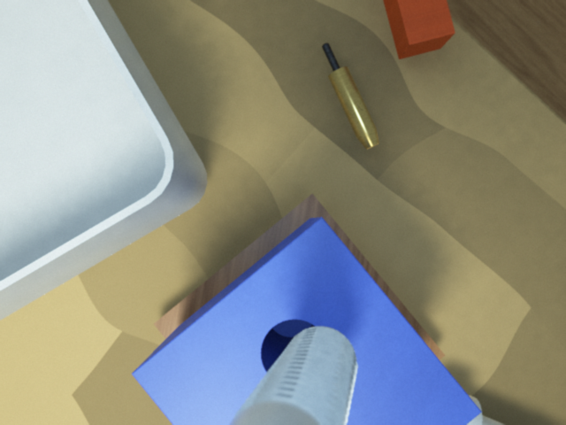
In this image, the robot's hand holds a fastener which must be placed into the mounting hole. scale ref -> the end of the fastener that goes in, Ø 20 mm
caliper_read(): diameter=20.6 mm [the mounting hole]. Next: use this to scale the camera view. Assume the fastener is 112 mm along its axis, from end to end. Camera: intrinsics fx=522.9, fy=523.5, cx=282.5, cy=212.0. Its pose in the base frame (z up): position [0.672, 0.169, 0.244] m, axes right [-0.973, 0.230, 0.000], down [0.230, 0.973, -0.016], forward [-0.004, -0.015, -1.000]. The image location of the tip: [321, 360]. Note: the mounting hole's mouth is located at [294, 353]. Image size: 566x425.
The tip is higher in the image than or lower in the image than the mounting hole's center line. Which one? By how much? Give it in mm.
2 mm higher
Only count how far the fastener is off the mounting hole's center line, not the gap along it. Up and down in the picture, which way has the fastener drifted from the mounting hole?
Up
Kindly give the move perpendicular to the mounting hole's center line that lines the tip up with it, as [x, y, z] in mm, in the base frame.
[7.4, 0.2, 0.0]
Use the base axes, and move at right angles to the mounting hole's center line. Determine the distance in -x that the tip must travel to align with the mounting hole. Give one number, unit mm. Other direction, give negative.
-7
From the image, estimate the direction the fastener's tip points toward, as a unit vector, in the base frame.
[-0.20, 0.03, -0.98]
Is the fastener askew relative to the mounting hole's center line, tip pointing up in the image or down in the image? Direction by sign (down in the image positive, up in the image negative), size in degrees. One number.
-1.1
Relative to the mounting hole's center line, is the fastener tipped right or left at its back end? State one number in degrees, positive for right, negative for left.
-11.6
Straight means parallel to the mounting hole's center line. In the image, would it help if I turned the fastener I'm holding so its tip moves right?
No
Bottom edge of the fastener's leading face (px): [322, 393]
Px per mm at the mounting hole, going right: 3.3
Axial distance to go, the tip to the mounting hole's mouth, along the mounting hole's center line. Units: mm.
Unclear when looking along the axis: about 1 to 18 mm. A side view would help.
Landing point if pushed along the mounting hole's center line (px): [318, 347]
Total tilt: 11.6°
